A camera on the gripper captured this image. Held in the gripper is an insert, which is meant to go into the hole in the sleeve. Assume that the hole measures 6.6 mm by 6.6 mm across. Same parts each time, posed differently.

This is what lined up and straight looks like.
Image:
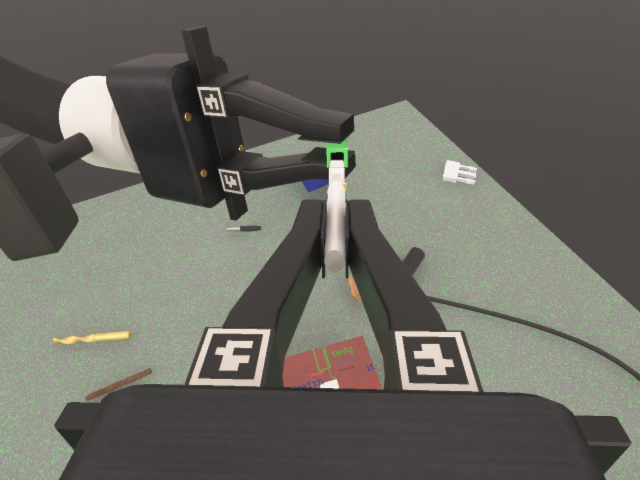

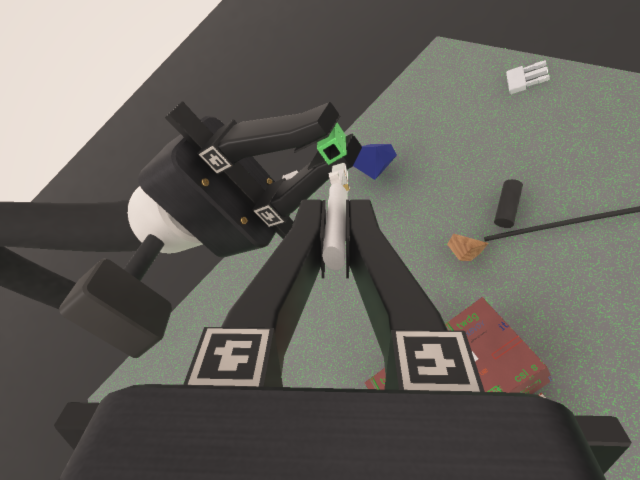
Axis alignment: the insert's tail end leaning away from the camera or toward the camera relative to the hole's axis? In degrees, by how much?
toward, 4.4 degrees
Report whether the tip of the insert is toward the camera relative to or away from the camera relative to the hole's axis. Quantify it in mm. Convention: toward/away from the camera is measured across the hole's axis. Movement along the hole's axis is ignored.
away, 6.8 mm
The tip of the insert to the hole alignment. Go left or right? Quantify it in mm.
left, 3.9 mm
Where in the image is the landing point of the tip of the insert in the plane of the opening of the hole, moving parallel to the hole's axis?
(340, 164)

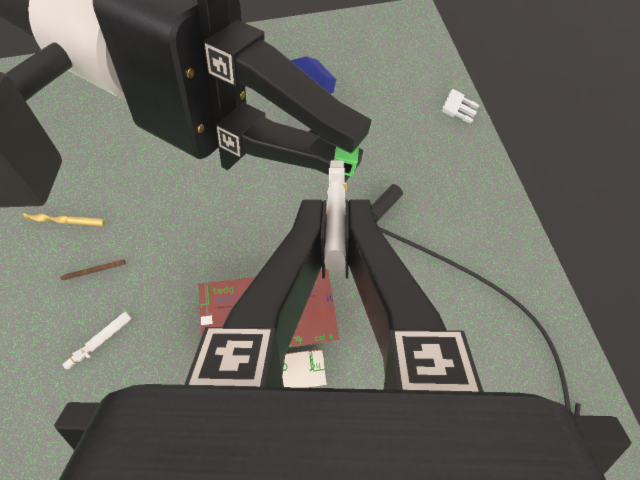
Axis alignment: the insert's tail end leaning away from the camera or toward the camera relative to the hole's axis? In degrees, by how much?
toward, 19.8 degrees
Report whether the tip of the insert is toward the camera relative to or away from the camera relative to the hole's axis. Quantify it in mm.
toward, 1.9 mm
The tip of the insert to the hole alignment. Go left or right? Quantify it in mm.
right, 3.8 mm
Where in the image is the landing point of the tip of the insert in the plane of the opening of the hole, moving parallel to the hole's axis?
(337, 164)

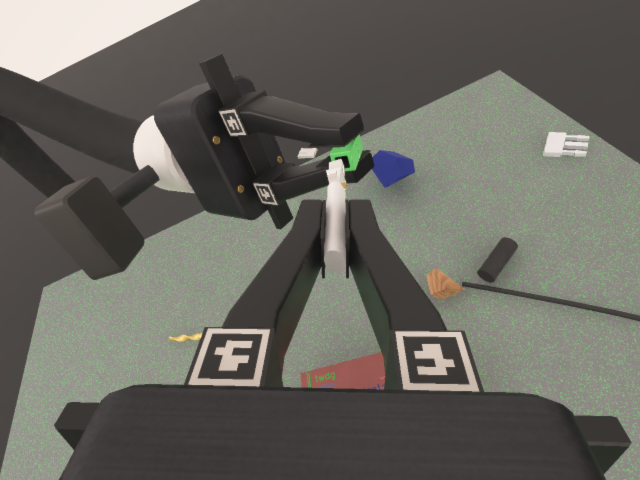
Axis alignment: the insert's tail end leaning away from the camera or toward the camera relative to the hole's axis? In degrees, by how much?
toward, 6.8 degrees
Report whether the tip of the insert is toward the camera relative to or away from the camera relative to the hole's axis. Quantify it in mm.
away, 1.5 mm
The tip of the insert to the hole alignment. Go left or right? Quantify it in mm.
right, 1.7 mm
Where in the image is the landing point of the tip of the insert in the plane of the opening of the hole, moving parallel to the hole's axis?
(338, 163)
